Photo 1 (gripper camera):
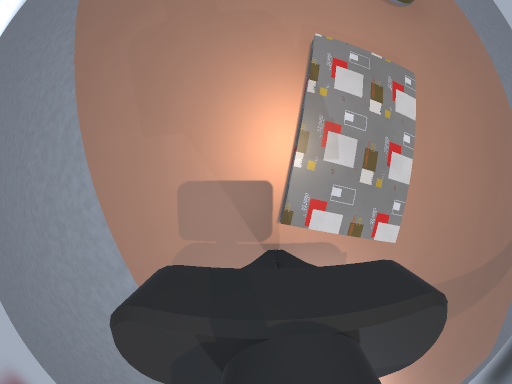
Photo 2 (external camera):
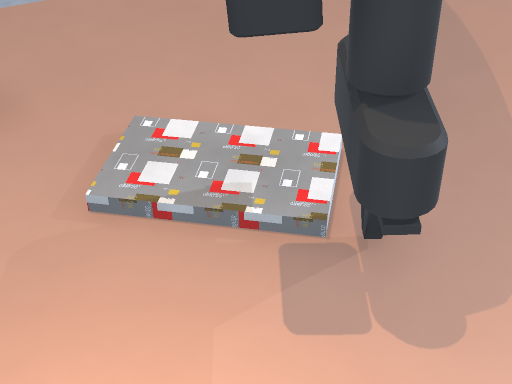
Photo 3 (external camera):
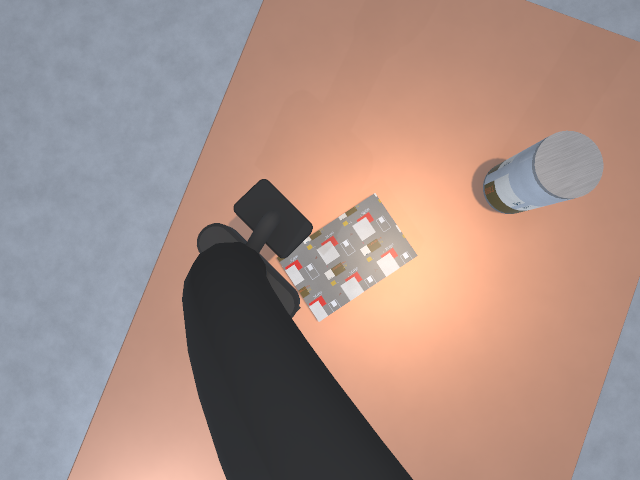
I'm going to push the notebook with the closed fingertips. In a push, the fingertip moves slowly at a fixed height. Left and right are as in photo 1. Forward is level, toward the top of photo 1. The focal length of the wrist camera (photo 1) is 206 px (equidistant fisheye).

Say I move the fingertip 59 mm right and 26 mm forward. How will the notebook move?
It slides, and turns counterclockwise by about 15° (seen from above).

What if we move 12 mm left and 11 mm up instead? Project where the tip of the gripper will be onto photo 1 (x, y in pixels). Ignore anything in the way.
(259, 261)

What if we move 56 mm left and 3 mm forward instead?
(198, 249)

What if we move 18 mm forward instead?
(276, 232)
